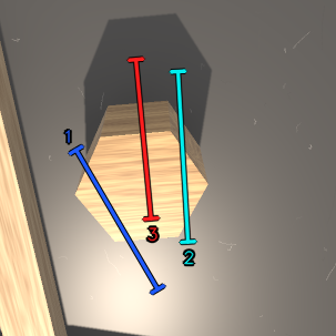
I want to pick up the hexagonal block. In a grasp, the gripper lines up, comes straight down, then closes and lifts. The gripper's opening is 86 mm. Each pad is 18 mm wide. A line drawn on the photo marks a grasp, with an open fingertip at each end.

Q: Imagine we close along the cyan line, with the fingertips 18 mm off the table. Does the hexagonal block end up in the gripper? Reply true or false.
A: true
